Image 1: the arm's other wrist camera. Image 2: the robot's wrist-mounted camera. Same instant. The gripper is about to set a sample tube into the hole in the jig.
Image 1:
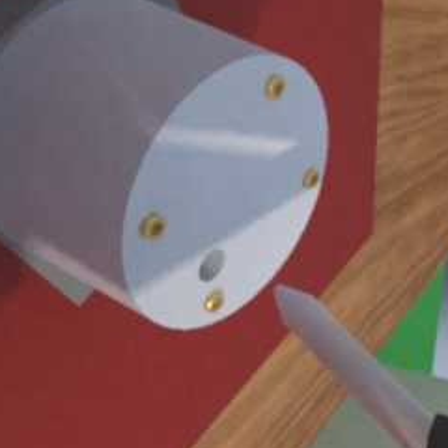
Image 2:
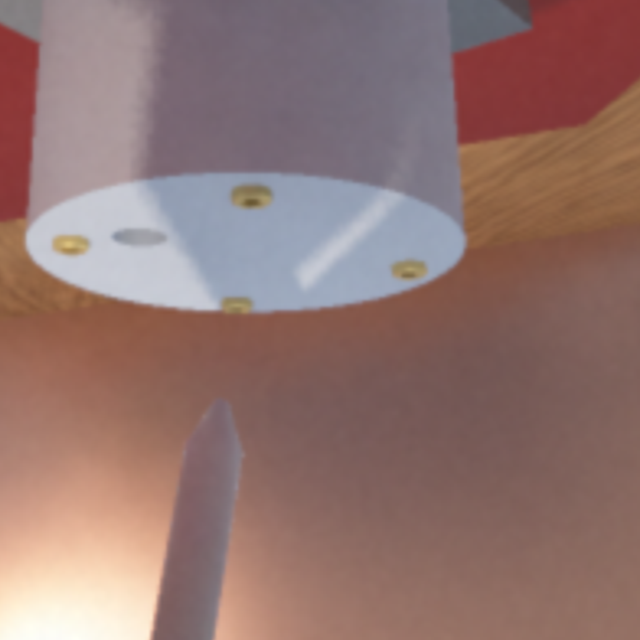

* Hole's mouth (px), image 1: x=211, y=265
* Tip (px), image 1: x=277, y=288
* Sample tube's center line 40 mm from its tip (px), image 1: x=392, y=406
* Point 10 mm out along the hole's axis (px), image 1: x=241, y=281
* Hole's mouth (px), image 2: x=139, y=237
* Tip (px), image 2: x=221, y=402
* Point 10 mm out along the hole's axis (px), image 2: x=137, y=293
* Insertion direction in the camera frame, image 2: [0.03, -0.92, 0.39]
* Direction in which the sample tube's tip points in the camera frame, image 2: [0.18, -0.78, 0.60]
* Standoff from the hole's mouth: 31.1 mm
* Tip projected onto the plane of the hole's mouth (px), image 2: x=222, y=207
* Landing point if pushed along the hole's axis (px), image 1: x=173, y=234

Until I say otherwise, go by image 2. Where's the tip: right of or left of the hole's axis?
Right

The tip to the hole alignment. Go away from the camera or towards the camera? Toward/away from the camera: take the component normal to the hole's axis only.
Away

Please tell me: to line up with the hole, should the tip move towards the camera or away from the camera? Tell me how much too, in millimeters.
Away, 15.8 mm

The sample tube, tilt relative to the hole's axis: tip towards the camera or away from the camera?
Away

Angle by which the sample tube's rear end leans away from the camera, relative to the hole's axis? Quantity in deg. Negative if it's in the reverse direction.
-14

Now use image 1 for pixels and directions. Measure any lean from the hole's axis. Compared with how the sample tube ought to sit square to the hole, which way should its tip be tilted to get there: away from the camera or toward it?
Toward it
